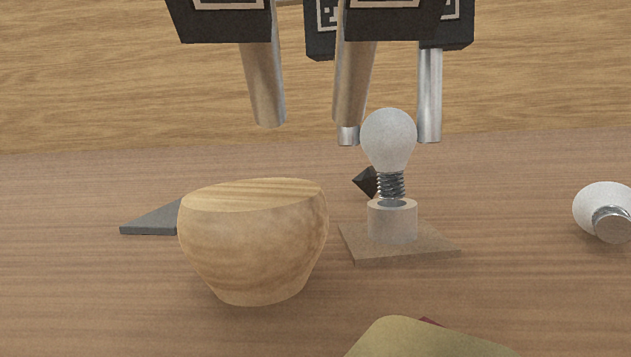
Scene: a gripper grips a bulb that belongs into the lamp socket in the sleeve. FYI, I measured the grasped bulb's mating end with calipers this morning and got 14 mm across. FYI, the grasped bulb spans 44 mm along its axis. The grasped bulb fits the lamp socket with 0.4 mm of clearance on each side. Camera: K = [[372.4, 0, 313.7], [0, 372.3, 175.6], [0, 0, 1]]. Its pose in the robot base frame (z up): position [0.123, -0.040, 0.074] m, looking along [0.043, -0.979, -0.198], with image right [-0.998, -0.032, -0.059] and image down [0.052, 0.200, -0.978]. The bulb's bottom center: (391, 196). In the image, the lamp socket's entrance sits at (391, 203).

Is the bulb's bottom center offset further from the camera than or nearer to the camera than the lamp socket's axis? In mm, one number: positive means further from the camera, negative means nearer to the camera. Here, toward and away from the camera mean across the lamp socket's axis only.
0.3
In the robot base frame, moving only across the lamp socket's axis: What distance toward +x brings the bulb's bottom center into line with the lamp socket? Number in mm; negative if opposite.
0.0
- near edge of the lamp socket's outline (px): (391, 207)
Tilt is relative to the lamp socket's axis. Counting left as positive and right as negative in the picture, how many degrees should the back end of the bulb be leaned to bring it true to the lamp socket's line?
-2°
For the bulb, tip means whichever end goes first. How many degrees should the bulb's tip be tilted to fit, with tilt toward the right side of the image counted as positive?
-2°
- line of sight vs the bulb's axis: 75°
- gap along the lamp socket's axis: 3.2 mm
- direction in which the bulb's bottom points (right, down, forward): [0.10, 0.98, 0.19]
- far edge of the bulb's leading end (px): (391, 193)
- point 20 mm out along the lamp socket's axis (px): (391, 163)
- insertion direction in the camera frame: [0.06, 0.98, 0.20]
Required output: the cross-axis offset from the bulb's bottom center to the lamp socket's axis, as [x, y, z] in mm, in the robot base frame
[0.0, 0.3, 0.0]
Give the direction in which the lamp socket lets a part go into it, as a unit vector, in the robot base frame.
[0.00, 0.00, -1.00]
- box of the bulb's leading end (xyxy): [378, 193, 405, 200]
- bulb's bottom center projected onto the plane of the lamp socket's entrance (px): (391, 202)
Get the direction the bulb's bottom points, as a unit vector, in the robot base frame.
[-0.04, 0.01, -1.00]
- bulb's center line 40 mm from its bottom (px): (386, 116)
